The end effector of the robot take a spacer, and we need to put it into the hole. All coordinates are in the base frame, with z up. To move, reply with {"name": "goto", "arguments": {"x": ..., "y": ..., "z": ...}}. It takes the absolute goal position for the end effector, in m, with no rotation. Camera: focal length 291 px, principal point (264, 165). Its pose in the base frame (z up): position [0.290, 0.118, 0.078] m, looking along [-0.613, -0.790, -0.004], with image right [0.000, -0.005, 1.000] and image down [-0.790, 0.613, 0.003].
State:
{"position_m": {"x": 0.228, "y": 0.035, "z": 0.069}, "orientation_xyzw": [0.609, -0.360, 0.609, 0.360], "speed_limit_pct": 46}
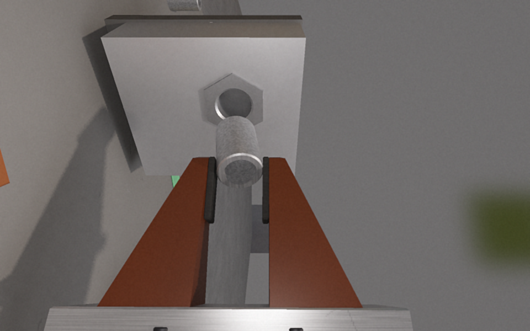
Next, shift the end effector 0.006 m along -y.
{"name": "goto", "arguments": {"x": 0.228, "y": 0.029, "z": 0.069}}
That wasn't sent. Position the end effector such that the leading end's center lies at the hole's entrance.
{"name": "goto", "arguments": {"x": 0.228, "y": 0.011, "z": 0.066}}
